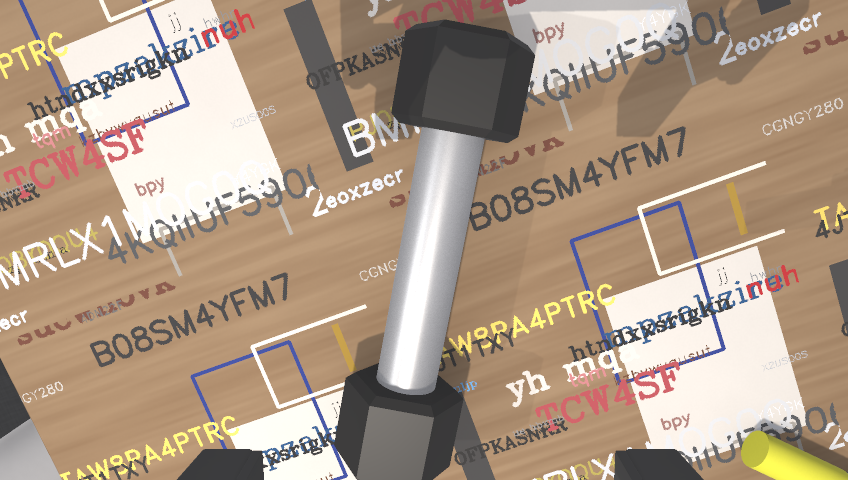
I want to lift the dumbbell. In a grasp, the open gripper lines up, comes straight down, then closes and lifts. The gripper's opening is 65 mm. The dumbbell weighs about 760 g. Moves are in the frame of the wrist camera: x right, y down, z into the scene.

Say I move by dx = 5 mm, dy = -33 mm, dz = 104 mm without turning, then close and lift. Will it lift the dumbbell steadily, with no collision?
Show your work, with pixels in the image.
Open fingertips: (356, 271) and (535, 270)
Their height above the table: 36 mm
Way in: clear.
Between the pads: nothing. They close 3 mm short of it.
Answer: No

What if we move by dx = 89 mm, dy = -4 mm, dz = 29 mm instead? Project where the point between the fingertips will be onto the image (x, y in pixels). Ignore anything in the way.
(810, 412)

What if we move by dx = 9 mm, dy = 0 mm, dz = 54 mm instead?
(464, 400)

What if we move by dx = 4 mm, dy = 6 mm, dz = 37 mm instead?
(449, 444)

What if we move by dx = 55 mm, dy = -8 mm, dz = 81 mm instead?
(600, 353)

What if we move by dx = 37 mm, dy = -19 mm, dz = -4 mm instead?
(644, 383)

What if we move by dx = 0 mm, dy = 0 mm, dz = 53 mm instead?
(433, 402)
